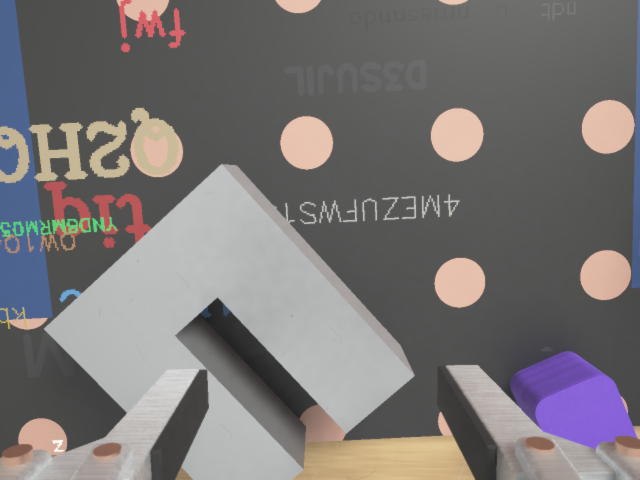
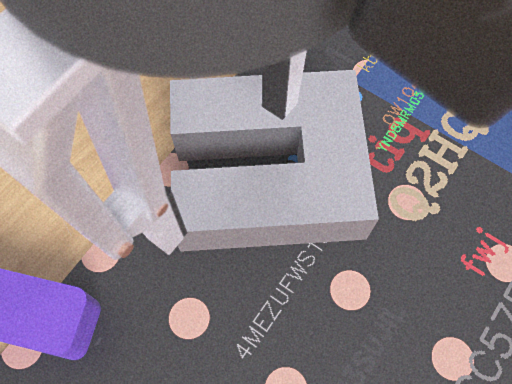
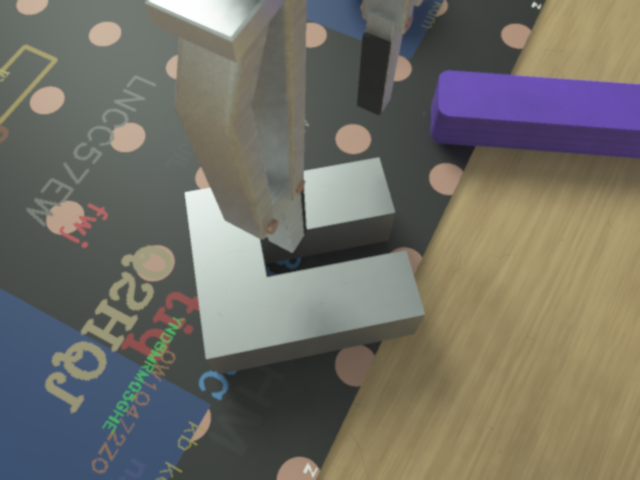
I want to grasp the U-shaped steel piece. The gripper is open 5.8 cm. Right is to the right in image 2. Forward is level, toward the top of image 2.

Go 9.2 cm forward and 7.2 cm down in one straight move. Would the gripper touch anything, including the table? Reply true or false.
true
